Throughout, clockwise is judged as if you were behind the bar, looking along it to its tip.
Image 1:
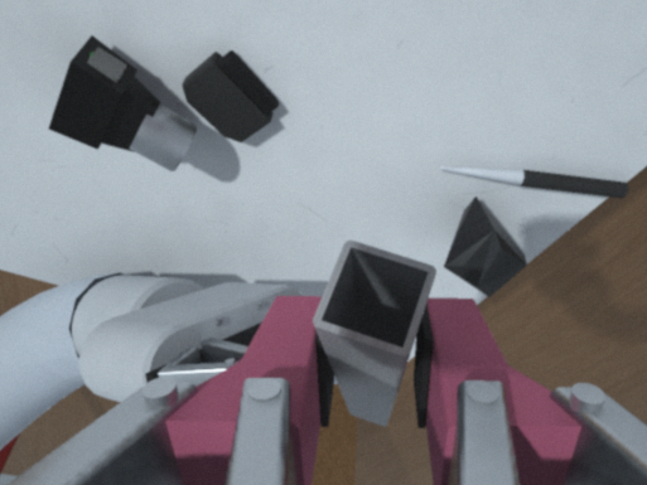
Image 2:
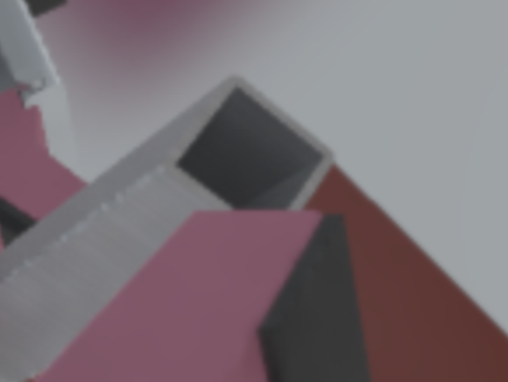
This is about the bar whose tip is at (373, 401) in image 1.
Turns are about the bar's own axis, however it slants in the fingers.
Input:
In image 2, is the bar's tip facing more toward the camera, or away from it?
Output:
toward
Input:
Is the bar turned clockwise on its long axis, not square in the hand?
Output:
yes
